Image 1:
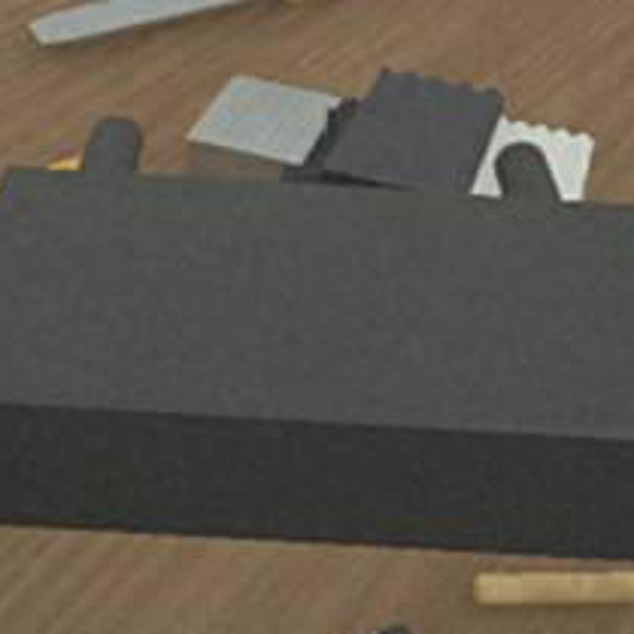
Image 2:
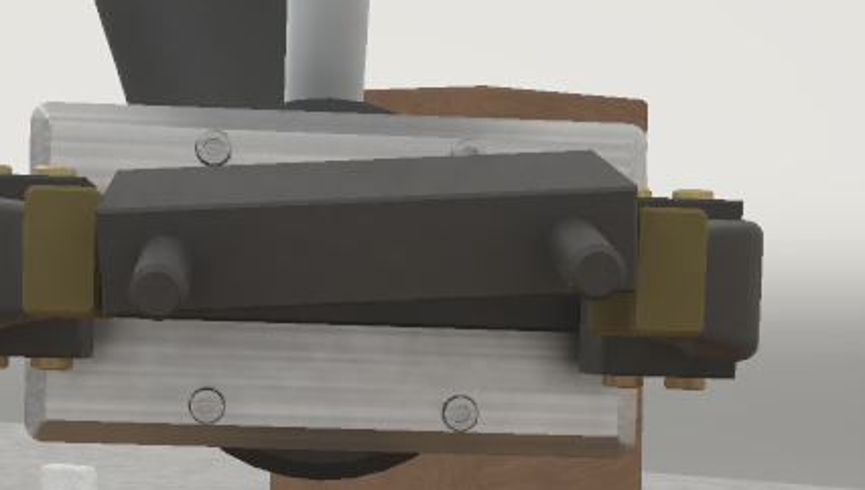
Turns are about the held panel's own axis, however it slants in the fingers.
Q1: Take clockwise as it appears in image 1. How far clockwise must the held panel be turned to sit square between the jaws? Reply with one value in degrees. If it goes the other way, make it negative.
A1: -4
